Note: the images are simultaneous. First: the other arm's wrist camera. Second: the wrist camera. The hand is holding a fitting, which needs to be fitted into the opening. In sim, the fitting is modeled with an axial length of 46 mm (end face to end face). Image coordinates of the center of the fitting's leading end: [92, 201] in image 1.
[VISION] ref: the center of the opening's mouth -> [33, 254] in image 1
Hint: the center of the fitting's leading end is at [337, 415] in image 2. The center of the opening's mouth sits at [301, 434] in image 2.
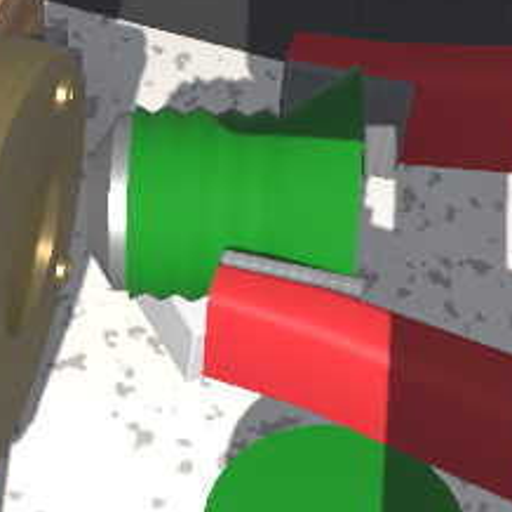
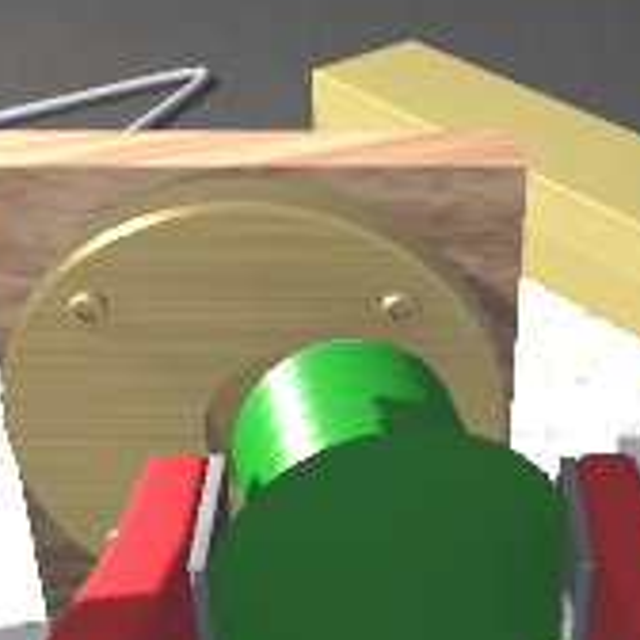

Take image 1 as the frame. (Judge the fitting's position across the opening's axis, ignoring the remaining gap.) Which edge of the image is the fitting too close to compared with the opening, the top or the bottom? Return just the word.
top

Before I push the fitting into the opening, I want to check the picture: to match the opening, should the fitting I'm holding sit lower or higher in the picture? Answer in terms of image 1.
lower

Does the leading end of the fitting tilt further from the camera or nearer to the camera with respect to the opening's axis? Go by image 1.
Nearer

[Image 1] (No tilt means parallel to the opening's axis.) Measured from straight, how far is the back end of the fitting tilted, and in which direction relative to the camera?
4°, away from the camera

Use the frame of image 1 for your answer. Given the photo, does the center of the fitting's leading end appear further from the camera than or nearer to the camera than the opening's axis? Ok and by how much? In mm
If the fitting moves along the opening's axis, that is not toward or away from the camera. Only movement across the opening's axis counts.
Nearer, 4 mm

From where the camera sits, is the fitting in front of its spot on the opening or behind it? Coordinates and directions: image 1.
in front
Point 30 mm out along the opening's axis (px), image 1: [188, 294]
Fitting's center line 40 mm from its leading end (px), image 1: [314, 210]
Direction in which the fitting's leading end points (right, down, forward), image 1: [-1.00, -0.05, 0.07]
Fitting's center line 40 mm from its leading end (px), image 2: [388, 568]
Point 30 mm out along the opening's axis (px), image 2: [290, 554]
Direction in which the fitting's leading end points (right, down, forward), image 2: [-0.20, -0.49, 0.85]
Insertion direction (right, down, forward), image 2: [0.00, -0.57, 0.82]
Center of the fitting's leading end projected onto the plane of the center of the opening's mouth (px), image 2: [339, 381]
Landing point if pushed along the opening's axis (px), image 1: [43, 189]

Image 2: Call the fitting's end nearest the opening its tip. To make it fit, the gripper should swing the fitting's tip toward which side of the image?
Right

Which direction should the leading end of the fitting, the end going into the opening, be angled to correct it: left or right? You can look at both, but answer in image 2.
right
